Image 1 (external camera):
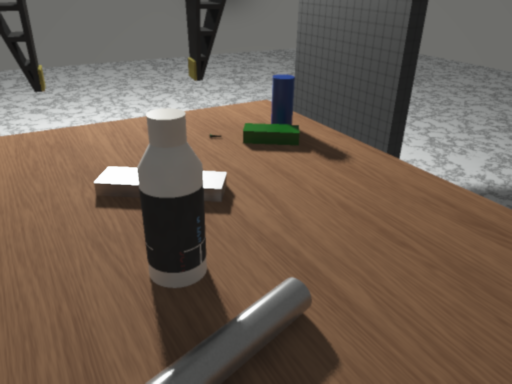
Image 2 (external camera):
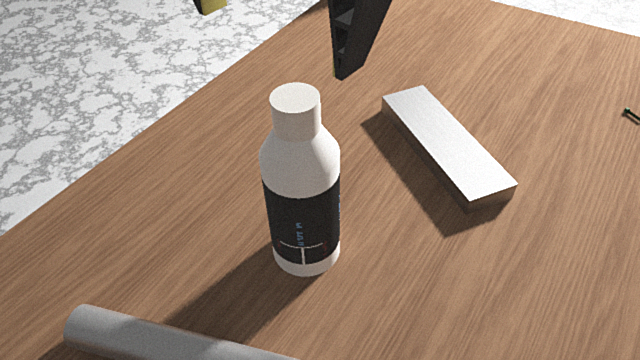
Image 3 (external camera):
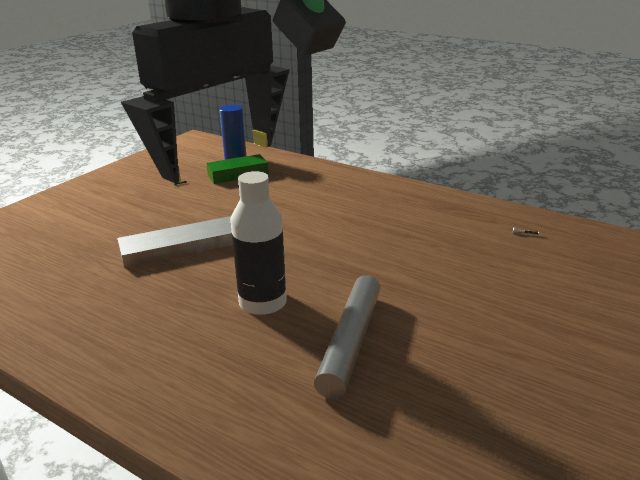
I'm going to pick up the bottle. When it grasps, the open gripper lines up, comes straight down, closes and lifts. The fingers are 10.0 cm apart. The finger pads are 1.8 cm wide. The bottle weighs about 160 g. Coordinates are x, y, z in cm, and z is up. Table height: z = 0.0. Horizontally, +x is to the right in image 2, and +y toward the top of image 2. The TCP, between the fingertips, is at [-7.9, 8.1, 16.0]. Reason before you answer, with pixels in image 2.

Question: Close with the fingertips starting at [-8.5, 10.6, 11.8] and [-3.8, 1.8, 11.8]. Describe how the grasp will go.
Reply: Open fingertips: [273, 76] and [351, 168]
Their height above the table: 11.8 cm
Way in: clear.
The fingers overlap it by 2.1 cm from their tips.
Width at the pads: 2.7 cm
Once gripped, the pads press on it about 5° from head-on.
Weight: about 160 g
Center of mass: [302, 194], 0.8 cm horizontally from the middle of where it's gripped
The pads can hold that.
Answer: It's held firmly, and lifts cleanly.
